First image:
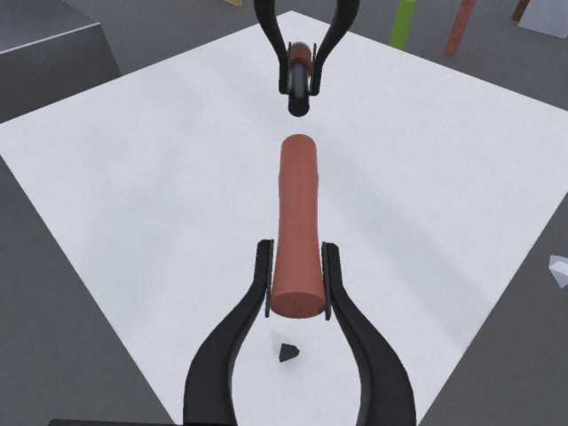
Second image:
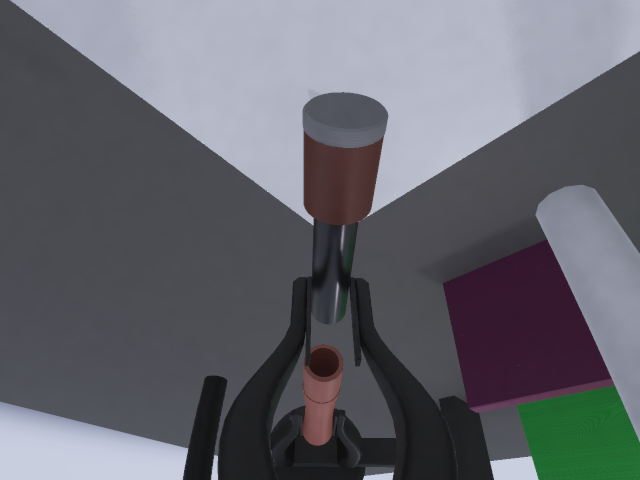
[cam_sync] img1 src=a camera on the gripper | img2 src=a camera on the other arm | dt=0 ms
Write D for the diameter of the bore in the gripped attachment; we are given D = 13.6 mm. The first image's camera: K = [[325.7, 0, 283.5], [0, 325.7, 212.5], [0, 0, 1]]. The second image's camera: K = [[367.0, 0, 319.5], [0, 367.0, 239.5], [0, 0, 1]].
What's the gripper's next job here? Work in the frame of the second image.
It's lined up and straight, so push it straight on.
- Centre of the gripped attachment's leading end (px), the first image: (298, 148)
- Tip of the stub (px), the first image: (298, 107)
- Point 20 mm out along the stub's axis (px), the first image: (298, 126)
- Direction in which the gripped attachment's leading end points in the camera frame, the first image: [0.03, -0.73, 0.68]
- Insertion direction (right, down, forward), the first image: [0.03, -0.73, 0.68]
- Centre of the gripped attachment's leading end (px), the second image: (323, 362)
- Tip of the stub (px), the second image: (328, 309)
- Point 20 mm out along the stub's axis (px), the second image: (325, 338)
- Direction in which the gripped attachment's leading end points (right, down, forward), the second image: [0.04, -0.71, -0.70]
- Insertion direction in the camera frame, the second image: [0.03, -0.71, -0.70]
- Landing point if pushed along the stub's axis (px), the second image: (328, 309)
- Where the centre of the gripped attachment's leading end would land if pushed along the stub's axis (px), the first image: (298, 107)
